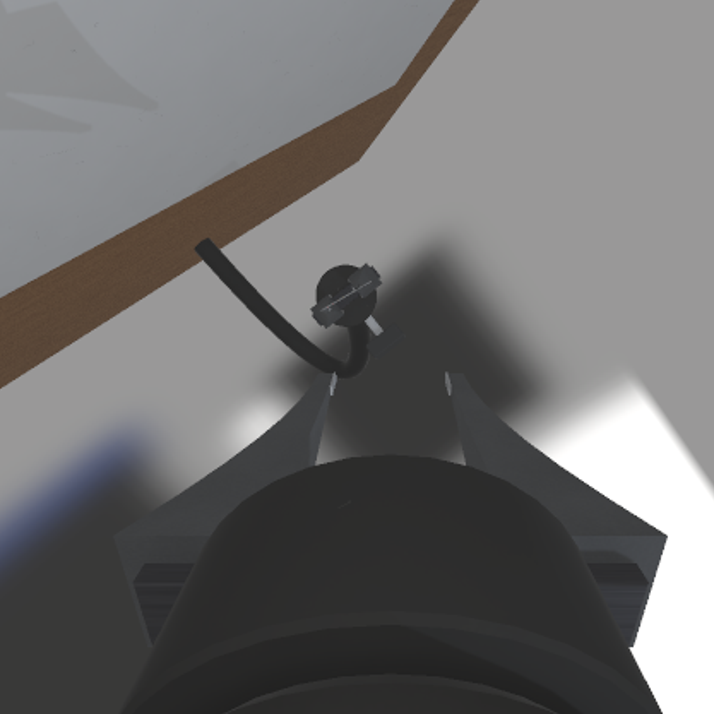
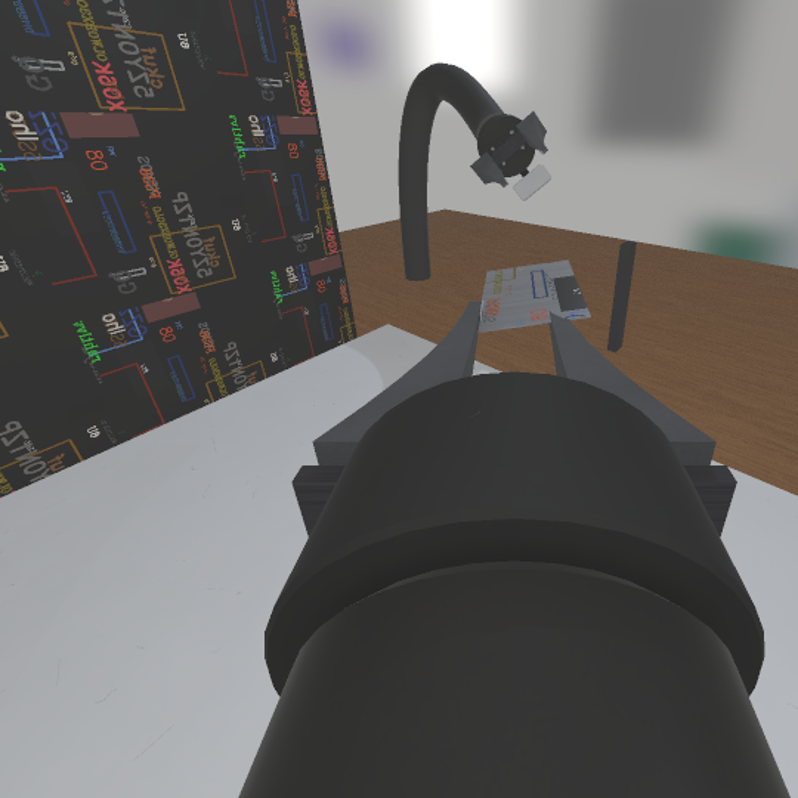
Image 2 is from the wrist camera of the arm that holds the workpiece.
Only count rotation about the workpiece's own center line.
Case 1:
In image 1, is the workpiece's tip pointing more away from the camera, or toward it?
toward
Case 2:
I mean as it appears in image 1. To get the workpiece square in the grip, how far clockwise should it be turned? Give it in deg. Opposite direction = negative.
-8.7
